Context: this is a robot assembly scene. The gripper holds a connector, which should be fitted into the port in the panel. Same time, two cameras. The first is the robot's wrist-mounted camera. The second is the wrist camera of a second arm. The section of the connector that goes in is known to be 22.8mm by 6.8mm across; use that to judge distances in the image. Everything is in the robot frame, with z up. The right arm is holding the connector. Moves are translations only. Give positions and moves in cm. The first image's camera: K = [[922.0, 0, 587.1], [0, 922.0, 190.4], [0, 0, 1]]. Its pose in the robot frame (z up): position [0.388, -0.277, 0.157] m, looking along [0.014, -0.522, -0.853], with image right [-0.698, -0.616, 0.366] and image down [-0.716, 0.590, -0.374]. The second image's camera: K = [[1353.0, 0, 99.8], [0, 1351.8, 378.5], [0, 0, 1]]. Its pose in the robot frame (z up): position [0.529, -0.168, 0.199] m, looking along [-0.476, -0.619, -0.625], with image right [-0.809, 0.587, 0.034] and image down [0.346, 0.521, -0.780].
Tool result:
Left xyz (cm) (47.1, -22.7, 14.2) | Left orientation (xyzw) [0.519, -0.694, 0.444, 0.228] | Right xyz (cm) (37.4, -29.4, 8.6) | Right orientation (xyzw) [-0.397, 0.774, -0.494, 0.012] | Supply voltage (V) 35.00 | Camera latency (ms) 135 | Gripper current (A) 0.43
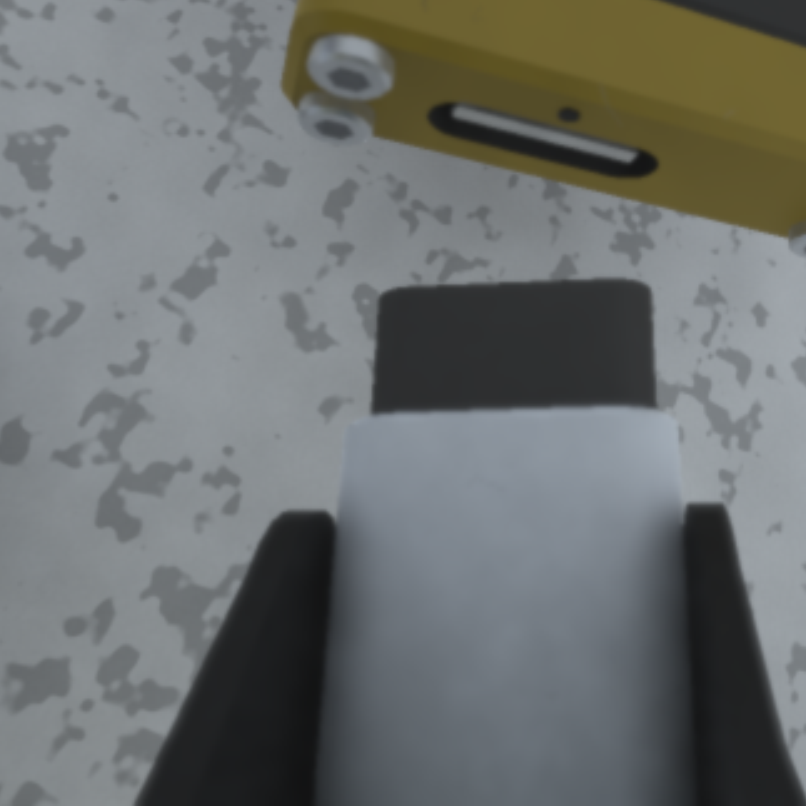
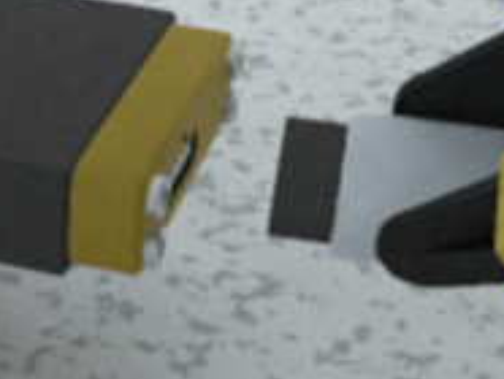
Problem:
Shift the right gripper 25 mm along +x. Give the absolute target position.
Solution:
(39.9, -29.4, 8.6)
